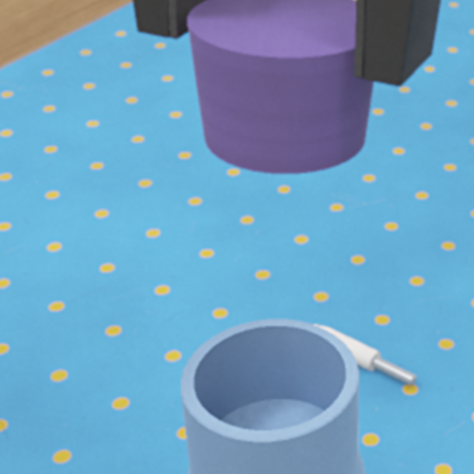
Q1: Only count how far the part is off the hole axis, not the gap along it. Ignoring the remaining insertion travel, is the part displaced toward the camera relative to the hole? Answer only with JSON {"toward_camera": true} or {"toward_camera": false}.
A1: {"toward_camera": true}
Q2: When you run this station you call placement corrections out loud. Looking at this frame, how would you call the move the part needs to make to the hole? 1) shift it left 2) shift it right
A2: 1
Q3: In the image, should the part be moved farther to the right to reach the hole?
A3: No
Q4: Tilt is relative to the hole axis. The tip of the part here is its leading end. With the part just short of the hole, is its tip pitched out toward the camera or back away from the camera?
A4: Out toward the camera
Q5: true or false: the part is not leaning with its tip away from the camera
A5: true
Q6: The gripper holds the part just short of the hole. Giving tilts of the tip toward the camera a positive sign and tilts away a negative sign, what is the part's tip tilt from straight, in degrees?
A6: +3.7°
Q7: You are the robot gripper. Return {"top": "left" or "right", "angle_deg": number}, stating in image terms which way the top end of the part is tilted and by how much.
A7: {"top": "right", "angle_deg": 2.0}
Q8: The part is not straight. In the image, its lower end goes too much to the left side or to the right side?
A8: left
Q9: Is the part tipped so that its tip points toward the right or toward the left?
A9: Its tip points toward the left.
